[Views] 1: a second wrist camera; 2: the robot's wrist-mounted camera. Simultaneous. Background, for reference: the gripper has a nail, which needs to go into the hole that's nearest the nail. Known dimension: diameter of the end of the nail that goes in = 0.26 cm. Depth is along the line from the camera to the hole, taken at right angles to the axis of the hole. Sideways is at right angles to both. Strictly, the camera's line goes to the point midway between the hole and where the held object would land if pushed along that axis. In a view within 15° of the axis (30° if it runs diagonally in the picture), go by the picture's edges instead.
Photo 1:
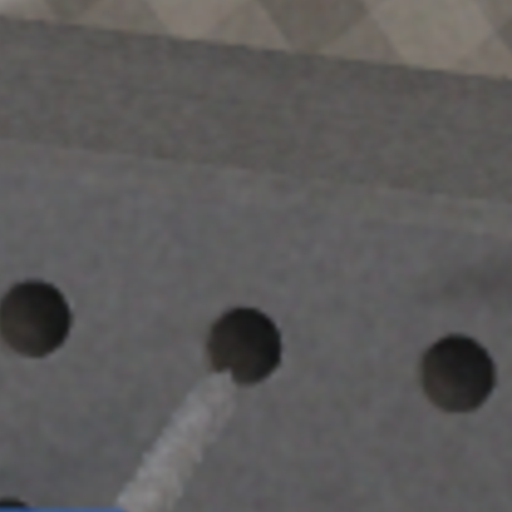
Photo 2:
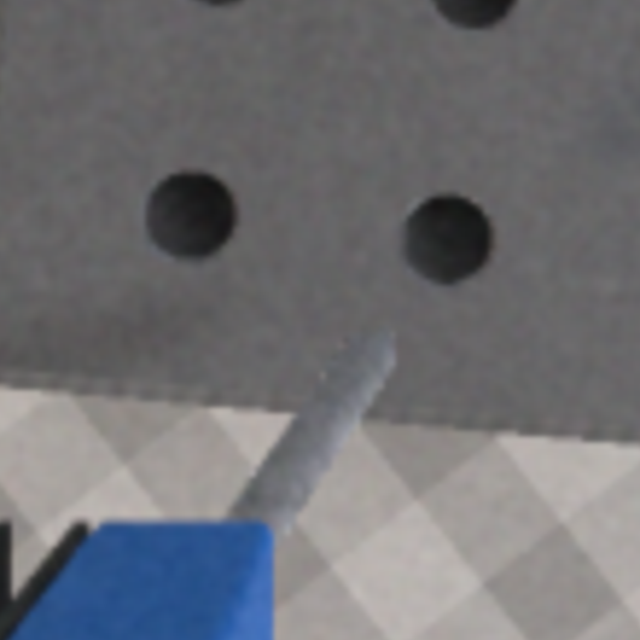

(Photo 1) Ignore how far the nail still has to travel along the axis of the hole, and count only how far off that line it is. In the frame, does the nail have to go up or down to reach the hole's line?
It has to go down in the frame.
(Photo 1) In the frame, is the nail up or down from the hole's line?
It's up from the line in the frame.
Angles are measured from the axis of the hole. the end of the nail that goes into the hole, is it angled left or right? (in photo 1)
left
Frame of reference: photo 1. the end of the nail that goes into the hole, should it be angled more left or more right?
right
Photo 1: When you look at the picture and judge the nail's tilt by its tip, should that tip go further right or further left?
The tip should go further right.
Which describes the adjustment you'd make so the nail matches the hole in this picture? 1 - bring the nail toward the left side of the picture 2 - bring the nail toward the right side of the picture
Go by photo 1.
1
